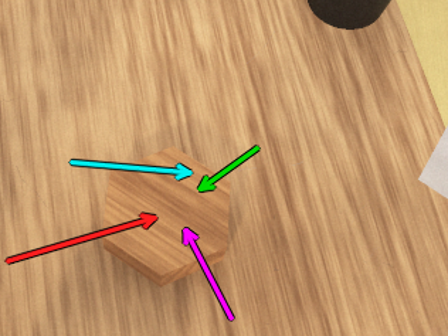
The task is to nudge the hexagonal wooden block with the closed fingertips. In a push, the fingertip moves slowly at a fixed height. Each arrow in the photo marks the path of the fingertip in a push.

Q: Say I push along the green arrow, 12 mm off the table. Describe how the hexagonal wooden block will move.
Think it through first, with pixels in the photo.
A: The push goes from (257, 148) to (200, 189).
In the photo, it goes mostly left.
The center of mass is at (166, 215).
The push's line passes through the center of mass.
Pushing left, through the center of mass, slides it with almost no turn.
Answer: It slides along with almost no turn.
